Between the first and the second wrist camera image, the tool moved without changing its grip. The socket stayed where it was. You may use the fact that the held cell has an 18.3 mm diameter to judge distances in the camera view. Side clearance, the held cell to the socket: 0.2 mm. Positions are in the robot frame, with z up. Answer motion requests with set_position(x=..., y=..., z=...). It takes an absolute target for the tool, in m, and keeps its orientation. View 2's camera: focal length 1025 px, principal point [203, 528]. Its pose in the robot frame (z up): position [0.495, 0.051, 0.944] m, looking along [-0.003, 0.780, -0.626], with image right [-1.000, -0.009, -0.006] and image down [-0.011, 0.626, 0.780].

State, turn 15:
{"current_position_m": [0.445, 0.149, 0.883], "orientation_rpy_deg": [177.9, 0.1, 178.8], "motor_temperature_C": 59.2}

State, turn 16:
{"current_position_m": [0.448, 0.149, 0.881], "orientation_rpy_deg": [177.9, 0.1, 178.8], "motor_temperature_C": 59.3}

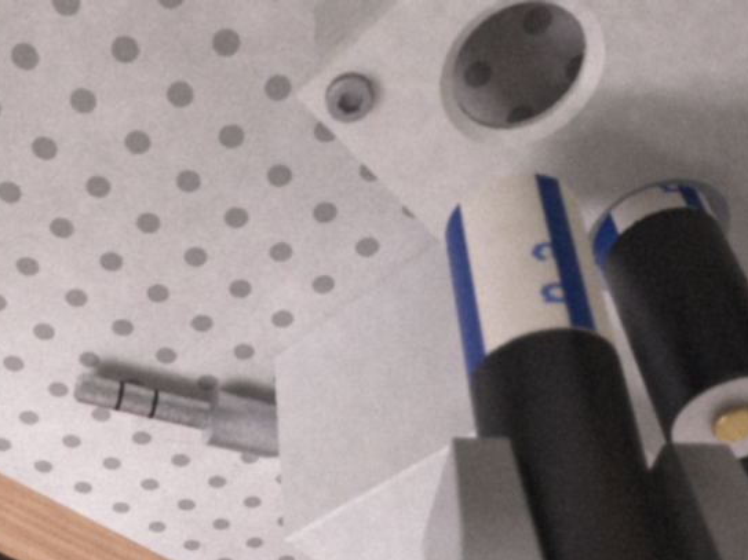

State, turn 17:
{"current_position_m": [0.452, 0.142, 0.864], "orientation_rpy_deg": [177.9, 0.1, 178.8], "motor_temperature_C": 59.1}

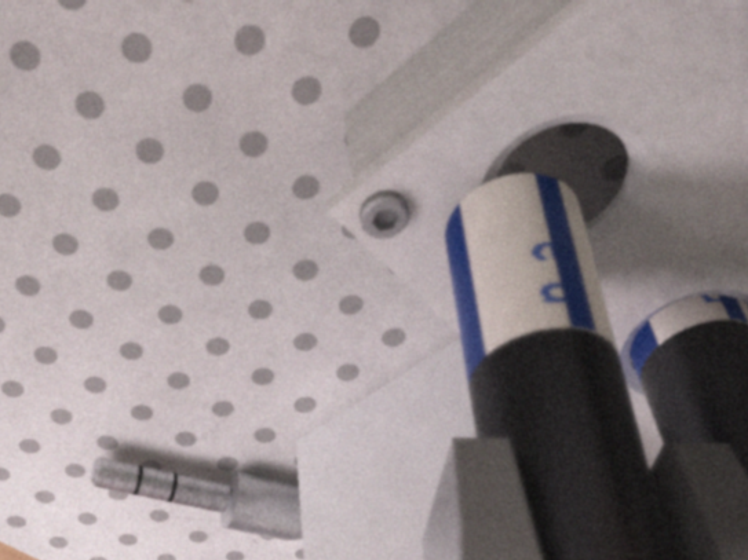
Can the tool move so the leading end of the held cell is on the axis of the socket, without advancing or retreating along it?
set_position(x=0.446, y=0.137, z=0.864)
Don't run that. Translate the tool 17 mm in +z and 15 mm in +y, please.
set_position(x=0.452, y=0.157, z=0.881)
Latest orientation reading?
[177.9, 0.1, 178.8]
